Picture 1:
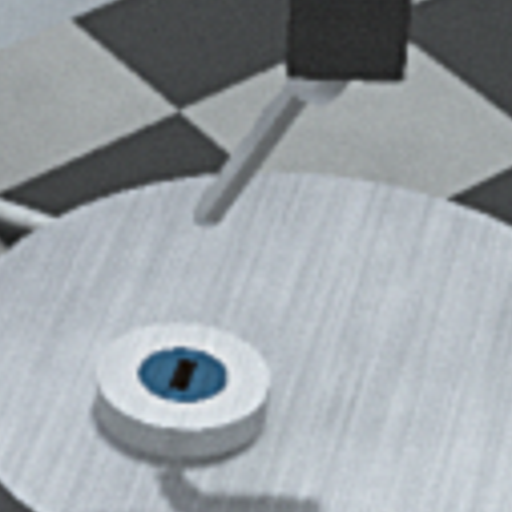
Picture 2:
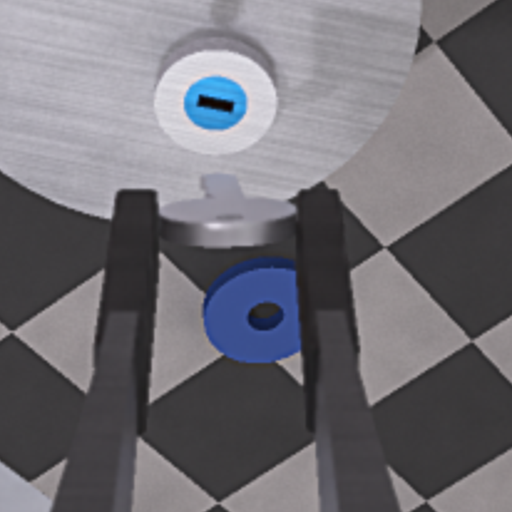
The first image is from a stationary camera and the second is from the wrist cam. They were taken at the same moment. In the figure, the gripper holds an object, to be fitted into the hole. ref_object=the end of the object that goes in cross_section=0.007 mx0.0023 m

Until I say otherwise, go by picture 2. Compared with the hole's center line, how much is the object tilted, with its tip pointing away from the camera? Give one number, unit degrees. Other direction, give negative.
+27
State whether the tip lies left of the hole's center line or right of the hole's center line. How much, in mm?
0.3 mm right
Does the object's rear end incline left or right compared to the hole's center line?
right
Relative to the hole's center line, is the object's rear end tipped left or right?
right
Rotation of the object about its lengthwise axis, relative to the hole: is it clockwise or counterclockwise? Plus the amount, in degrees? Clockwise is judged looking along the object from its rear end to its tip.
13° counterclockwise
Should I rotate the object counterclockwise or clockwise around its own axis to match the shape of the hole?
clockwise
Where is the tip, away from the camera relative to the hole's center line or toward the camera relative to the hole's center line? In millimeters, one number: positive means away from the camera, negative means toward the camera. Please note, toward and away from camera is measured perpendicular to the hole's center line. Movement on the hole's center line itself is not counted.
-1.2
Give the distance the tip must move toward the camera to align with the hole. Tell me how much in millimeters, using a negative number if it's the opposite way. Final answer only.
-1.2
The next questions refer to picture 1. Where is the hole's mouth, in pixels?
[183, 375]
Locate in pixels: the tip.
[200, 221]
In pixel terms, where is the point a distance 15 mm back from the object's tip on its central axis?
[255, 145]
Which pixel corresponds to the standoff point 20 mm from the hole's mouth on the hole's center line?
[189, 260]
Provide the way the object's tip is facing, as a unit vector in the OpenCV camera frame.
[-0.43, 0.69, 0.59]
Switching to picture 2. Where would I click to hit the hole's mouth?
[215, 103]
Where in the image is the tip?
[215, 179]
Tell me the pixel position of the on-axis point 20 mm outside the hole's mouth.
[214, 162]
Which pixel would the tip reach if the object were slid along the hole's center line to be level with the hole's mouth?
[217, 98]
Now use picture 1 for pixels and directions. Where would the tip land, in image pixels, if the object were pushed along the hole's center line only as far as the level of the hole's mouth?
[191, 376]
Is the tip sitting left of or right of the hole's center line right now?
right
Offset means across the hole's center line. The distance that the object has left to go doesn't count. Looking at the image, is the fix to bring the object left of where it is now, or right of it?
The fix is to bring it left.
